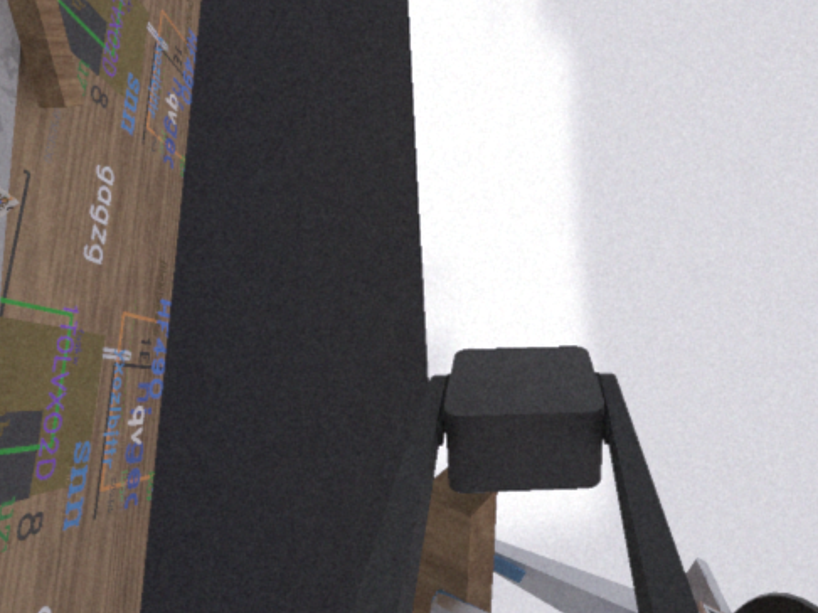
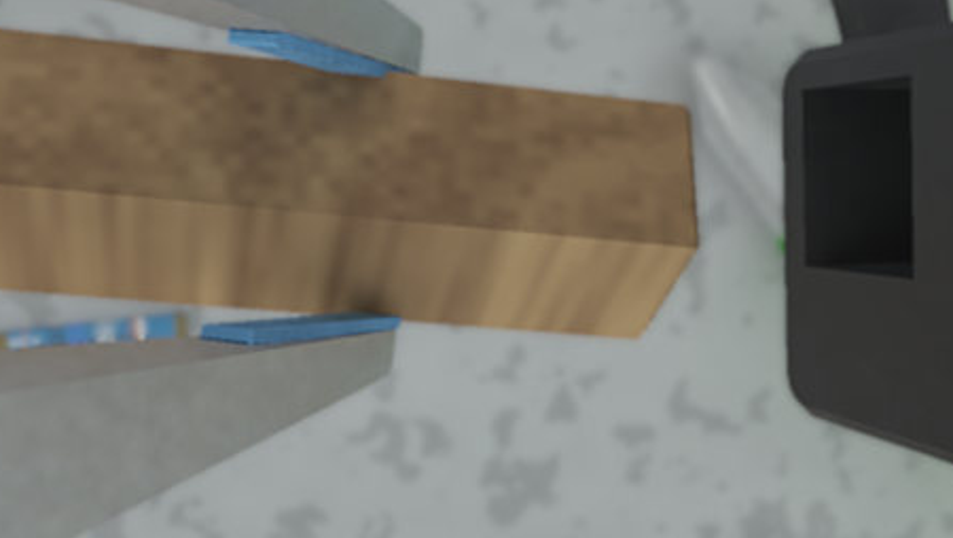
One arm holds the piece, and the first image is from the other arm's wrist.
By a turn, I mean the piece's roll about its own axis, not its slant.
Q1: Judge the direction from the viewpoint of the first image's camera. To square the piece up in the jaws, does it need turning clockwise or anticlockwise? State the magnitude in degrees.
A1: Anticlockwise, 30°
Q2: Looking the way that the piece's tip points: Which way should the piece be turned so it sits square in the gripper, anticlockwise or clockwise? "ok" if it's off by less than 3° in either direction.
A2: Clockwise
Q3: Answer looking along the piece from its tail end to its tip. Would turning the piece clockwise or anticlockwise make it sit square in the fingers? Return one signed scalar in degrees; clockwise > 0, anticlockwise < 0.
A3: 30
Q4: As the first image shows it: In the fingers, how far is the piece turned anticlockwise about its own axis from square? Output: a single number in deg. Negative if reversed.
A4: -30
